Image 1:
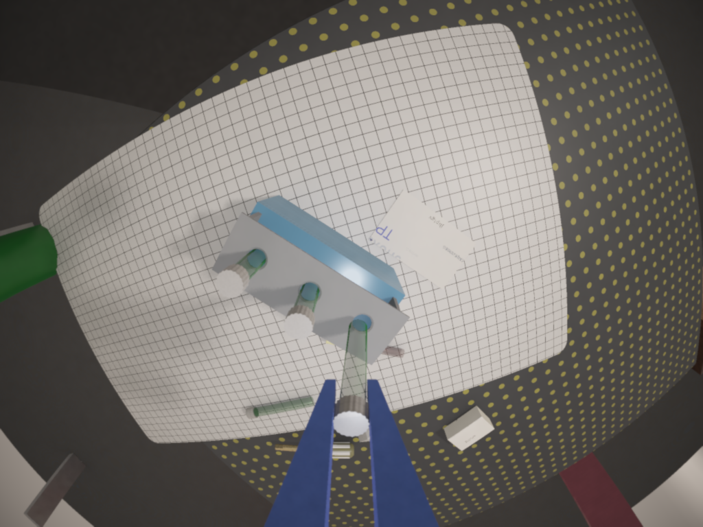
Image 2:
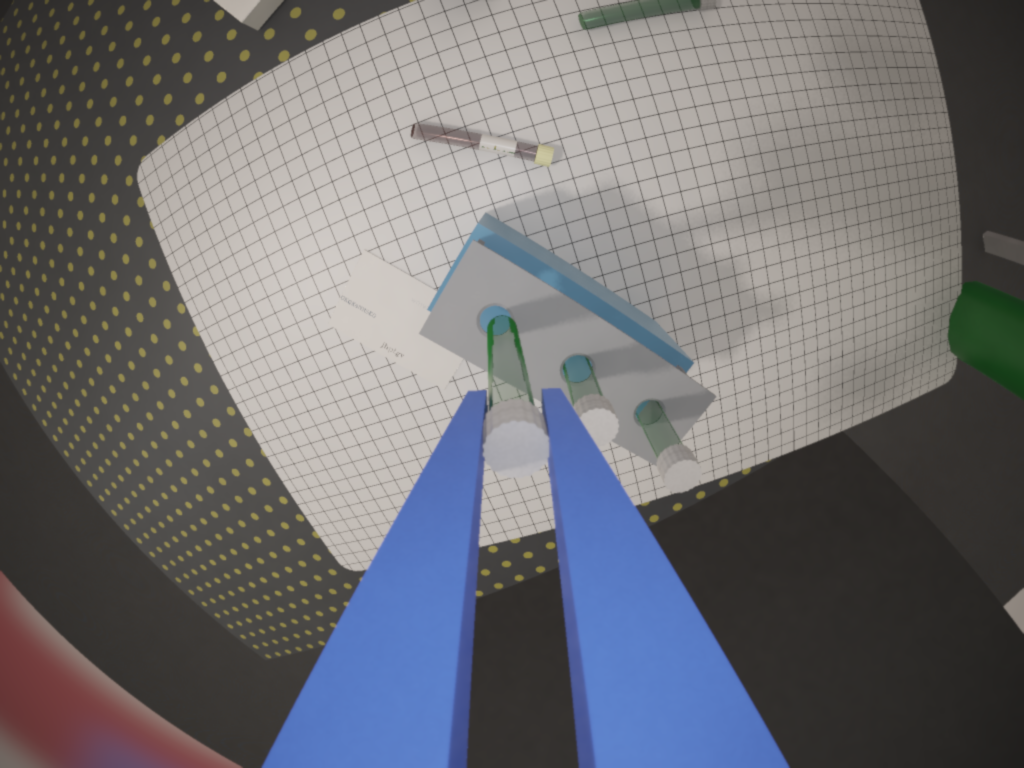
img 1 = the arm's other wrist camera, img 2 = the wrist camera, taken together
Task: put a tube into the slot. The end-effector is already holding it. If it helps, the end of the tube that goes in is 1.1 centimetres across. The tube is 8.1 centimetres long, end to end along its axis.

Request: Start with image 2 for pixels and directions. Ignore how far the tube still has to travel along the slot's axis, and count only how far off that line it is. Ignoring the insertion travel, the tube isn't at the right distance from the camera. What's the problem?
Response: It's too far from the camera.
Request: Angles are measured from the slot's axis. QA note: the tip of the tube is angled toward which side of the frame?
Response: Left
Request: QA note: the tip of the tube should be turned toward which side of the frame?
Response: Right
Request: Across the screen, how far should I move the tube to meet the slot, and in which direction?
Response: 3 mm to the left
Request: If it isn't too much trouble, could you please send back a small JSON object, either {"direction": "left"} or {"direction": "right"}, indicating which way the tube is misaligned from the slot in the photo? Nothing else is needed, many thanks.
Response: {"direction": "right"}
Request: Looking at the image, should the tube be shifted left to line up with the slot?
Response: Yes
